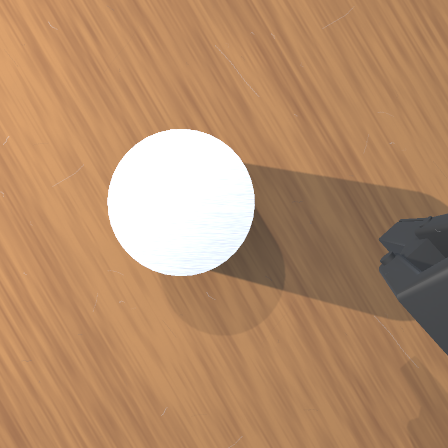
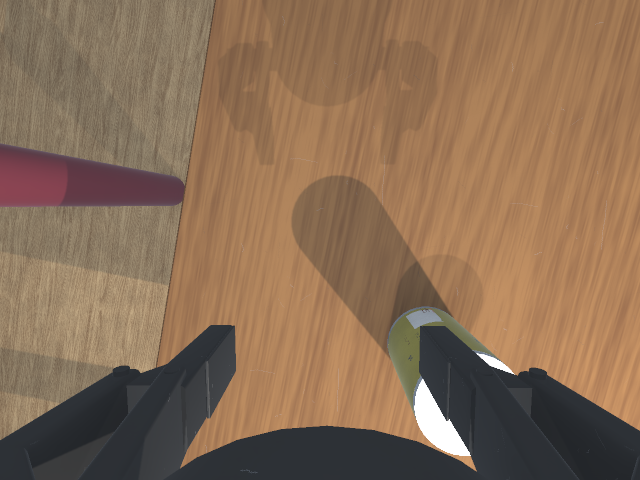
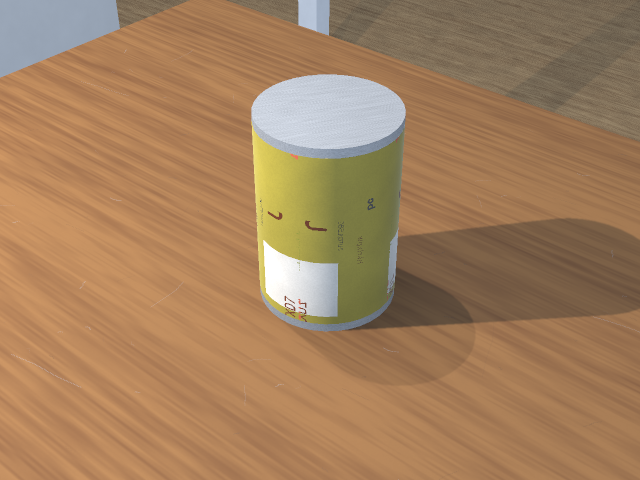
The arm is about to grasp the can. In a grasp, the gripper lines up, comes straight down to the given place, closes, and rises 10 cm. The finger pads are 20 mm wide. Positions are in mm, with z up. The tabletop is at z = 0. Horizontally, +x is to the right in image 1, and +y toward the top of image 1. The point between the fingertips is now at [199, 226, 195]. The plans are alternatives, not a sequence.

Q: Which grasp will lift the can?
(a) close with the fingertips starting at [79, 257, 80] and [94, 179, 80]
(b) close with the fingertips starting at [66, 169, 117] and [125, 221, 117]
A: (a)

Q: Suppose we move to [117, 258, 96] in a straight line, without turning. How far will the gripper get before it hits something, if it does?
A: About 114 mm

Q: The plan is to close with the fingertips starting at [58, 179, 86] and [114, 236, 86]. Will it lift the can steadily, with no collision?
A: Yes

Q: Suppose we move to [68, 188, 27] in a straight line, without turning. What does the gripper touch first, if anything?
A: The can

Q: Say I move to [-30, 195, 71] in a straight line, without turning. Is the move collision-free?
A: No
